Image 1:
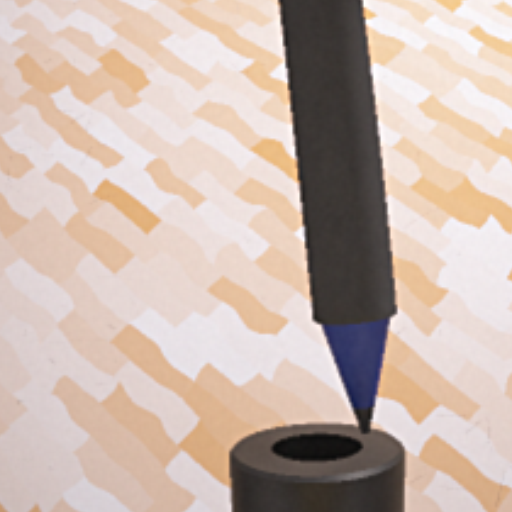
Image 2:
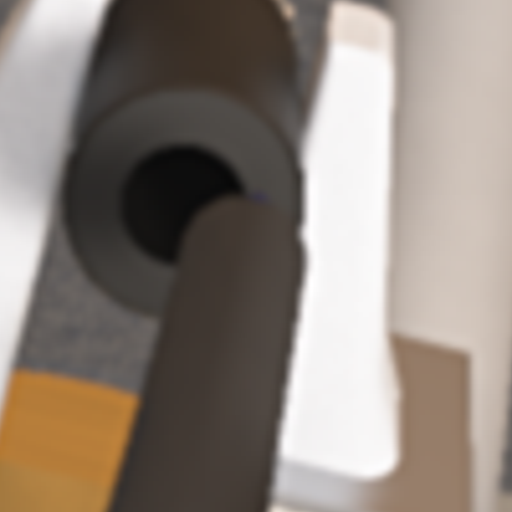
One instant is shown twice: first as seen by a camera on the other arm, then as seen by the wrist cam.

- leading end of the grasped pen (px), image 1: [365, 432]
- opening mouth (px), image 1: [317, 446]
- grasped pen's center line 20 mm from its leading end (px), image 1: [344, 213]
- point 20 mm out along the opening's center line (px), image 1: [311, 220]
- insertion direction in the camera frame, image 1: [0.03, 1.00, -0.01]
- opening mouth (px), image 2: [183, 205]
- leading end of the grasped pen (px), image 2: [259, 197]
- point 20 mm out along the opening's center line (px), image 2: [175, 324]
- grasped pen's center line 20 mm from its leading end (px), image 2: [232, 316]
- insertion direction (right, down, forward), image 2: [0.03, -0.11, 0.99]
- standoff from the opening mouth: 0.6 mm
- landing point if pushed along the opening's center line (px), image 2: [259, 194]
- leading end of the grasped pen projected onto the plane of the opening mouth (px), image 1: [365, 438]
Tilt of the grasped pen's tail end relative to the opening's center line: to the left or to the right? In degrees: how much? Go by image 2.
4° left
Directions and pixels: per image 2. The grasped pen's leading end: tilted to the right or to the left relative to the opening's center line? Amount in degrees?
4° right
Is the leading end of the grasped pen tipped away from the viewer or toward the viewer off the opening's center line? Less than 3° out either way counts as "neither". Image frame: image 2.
neither
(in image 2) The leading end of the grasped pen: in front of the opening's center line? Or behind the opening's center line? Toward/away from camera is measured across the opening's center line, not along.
in front
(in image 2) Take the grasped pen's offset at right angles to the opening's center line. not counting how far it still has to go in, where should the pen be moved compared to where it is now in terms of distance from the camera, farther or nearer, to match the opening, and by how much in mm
farther, 0.9 mm
